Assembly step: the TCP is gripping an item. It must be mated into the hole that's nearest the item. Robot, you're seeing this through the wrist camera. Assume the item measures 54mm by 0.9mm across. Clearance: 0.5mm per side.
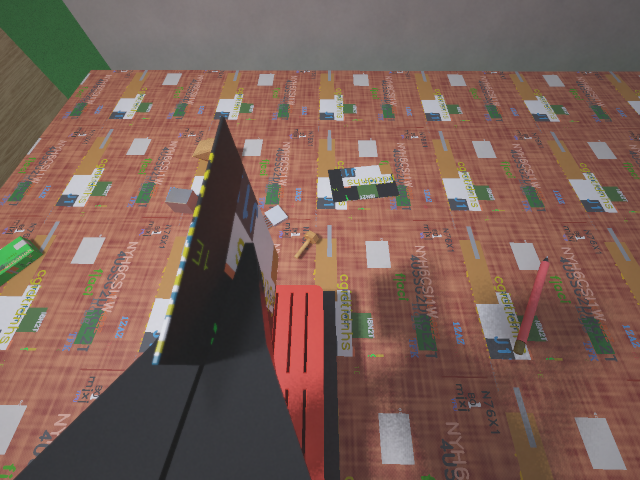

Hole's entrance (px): (290, 329)
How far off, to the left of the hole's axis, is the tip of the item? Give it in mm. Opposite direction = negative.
1.1
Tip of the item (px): (273, 306)
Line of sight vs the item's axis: 16°
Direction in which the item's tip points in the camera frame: [0.01, 0.46, 0.89]
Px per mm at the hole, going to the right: 1.4
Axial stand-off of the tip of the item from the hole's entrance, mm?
Unclear from nearly end-on: probably 48 to 69 mm. A side view would settle it.
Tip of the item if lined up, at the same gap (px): (275, 312)
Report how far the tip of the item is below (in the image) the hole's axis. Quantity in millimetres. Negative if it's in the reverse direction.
-3.0
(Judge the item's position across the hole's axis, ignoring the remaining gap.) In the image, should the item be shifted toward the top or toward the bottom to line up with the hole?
Toward the bottom
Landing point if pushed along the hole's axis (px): (288, 325)
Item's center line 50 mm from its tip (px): (247, 271)
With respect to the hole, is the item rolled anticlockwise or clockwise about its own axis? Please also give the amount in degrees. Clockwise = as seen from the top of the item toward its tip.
0°
